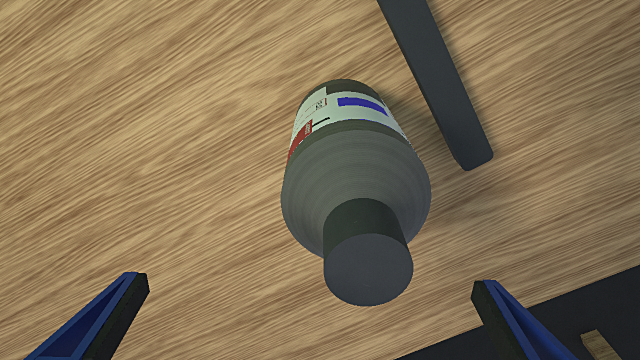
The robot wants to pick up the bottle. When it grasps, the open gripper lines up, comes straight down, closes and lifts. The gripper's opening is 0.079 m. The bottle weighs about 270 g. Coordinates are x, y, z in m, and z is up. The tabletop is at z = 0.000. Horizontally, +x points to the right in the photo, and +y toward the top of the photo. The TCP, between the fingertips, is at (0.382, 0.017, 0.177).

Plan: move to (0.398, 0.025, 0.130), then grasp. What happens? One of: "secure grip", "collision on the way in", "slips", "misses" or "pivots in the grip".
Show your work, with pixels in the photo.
Open fingertips: (245, 174) and (474, 180)
Their height above the table: 0.130 m
Way in: clear.
Between the pads: nothing. They close 0.004 m to the side of it.
Answer: misses

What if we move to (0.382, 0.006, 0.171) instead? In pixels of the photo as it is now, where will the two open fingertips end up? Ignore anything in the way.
(165, 300) and (457, 306)

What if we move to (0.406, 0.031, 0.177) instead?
(242, 230) and (585, 238)
